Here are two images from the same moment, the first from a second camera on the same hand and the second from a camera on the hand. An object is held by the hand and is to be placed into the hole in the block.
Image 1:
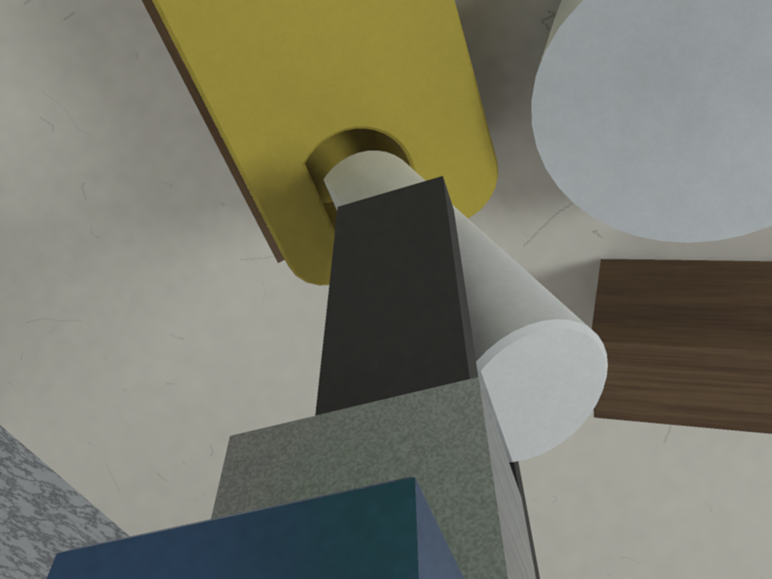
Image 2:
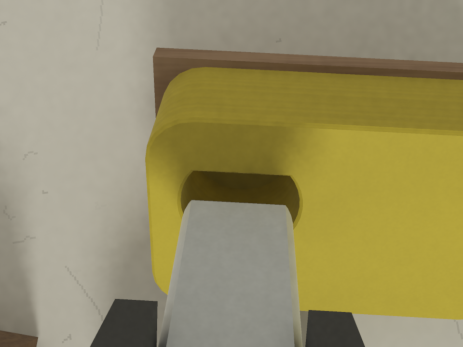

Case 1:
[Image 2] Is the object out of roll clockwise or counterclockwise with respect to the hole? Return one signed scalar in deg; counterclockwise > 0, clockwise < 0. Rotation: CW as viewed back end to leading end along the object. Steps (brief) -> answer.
Across its leading end, its midline runs from (186, 222) to (288, 228)
Matched to the hole, that would run from (186, 222) to (288, 228)
So it's rolled about 0°
So: 0
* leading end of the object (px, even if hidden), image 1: (367, 202)
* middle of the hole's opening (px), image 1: (357, 188)
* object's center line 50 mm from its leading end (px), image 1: (474, 327)
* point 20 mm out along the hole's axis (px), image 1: (389, 225)
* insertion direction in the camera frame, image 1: [-0.34, -0.47, 0.81]
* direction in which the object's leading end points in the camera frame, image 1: [-0.34, -0.47, 0.81]
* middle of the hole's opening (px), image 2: (239, 205)
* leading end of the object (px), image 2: (237, 225)
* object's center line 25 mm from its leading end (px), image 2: (232, 322)
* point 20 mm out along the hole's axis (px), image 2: (236, 271)
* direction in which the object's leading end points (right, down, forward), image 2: [0.04, -0.56, 0.83]
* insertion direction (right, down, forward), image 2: [0.04, -0.56, 0.83]
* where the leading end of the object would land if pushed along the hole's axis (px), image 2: (238, 204)
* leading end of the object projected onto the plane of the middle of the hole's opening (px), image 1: (356, 190)
